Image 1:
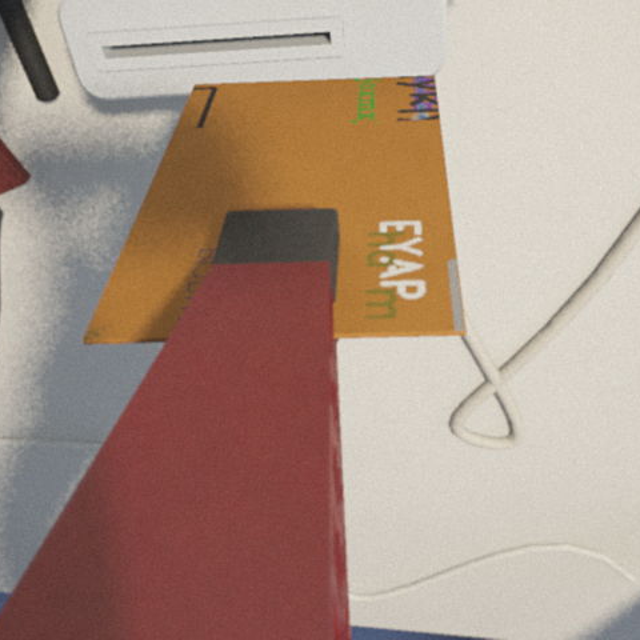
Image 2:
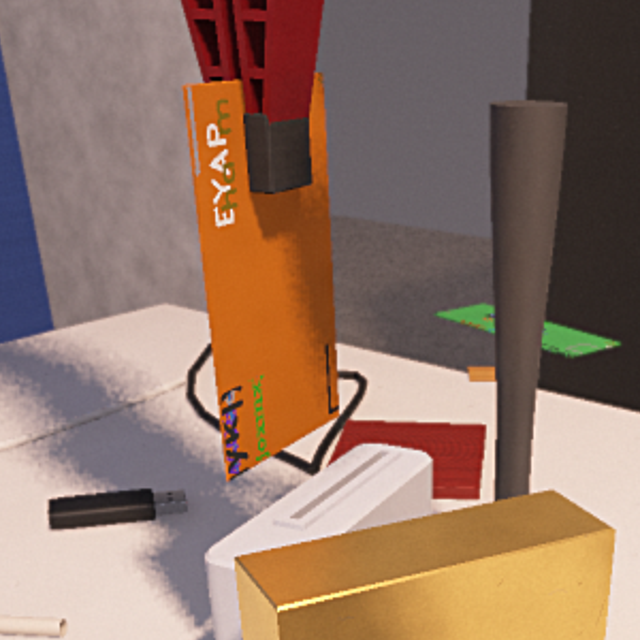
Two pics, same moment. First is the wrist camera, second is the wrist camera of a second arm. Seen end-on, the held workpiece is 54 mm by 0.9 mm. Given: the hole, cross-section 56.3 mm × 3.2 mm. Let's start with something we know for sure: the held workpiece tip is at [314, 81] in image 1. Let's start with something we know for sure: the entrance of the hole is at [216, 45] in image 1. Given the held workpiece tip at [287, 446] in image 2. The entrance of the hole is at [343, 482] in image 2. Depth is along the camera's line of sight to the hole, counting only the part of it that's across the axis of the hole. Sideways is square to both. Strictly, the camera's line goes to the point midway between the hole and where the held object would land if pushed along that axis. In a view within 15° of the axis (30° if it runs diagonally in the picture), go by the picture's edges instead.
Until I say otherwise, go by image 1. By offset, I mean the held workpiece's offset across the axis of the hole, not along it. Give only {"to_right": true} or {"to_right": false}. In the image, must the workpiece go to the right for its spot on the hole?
{"to_right": false}

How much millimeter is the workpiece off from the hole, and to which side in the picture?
23.7 mm to the right

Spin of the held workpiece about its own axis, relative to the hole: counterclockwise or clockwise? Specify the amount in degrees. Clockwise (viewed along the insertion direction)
1.5° clockwise

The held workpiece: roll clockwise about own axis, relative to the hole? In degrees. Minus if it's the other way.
+1.5

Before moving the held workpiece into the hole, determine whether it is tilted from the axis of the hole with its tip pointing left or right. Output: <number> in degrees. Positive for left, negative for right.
0.0

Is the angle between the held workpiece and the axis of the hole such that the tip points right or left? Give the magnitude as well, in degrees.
0.0°
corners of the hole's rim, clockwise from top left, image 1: [101, 46], [330, 31], [331, 44], [105, 59]
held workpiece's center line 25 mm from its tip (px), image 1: [305, 133]
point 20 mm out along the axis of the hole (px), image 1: [201, 79]
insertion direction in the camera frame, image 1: [0.02, -0.65, 0.76]
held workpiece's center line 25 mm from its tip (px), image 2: [280, 352]
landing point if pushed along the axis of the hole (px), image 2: [292, 513]
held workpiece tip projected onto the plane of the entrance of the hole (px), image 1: [319, 47]
